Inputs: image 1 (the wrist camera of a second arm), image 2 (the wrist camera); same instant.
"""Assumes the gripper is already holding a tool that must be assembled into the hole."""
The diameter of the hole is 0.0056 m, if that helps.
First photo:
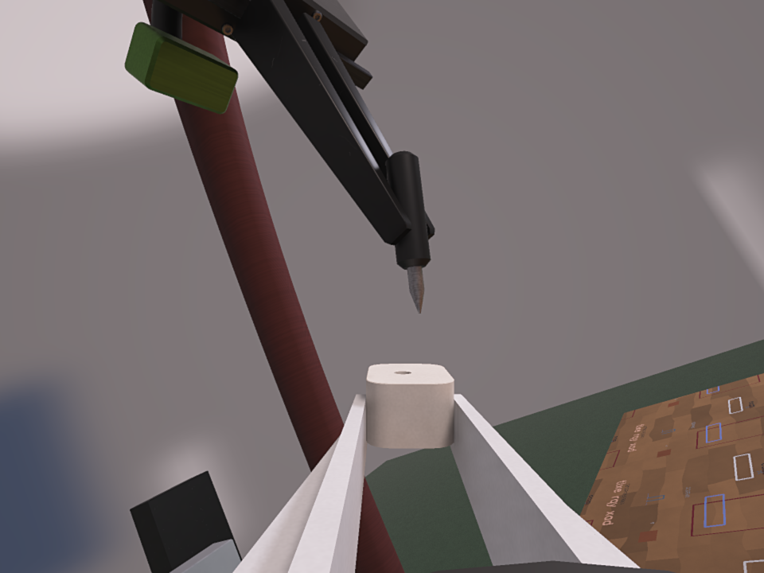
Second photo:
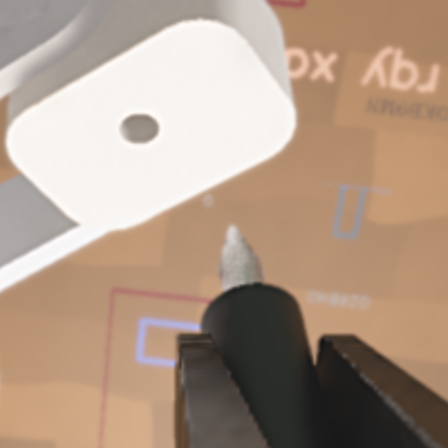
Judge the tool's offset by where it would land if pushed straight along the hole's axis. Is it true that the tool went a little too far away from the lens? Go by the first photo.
Yes
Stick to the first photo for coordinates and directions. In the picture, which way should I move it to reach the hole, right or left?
left
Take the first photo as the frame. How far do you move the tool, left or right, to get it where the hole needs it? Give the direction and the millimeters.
5.7 mm left
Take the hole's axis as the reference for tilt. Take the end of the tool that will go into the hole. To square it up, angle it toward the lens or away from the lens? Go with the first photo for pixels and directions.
Away from the lens
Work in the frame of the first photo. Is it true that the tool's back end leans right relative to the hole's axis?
No
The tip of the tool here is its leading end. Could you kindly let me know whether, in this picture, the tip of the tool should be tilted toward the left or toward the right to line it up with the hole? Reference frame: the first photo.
The tip should be tilted toward the left.
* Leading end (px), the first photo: [419, 313]
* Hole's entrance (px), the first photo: [402, 372]
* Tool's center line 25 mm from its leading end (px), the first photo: [411, 242]
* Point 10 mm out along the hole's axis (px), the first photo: [402, 341]
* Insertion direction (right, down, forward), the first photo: [0.00, 1.00, -0.02]
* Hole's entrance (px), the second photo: [139, 129]
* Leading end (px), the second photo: [232, 227]
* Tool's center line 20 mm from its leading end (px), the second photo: [253, 333]
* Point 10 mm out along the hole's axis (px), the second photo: [141, 180]
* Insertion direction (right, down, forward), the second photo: [-0.04, -0.81, 0.58]
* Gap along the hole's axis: 18.7 mm
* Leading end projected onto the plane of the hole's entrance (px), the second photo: [221, 127]
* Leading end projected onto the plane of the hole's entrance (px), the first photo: [419, 368]
